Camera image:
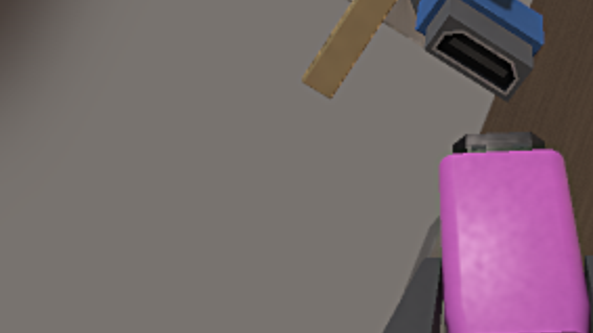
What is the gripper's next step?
Tilt the held HDMI connector's rear end 3 deg left and 5 deg towards the camera, pivoting on its tip. Turn it 36 deg clockwise, as seen from its rear end. Shift the held HDMI connector 3 mm left and 2 mm towards the camera. Then guide it straight in.
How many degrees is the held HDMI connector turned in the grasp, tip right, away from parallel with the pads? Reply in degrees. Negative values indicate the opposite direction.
-3
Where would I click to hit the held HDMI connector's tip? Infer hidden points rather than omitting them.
[498, 144]
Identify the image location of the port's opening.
[478, 59]
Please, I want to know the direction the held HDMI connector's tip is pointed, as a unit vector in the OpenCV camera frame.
[-0.04, -0.55, 0.83]
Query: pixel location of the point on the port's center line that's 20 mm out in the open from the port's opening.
[476, 109]
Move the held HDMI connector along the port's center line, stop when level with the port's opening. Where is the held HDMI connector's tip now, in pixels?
[498, 68]
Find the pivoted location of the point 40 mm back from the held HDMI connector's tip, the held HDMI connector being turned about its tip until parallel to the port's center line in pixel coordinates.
[497, 284]
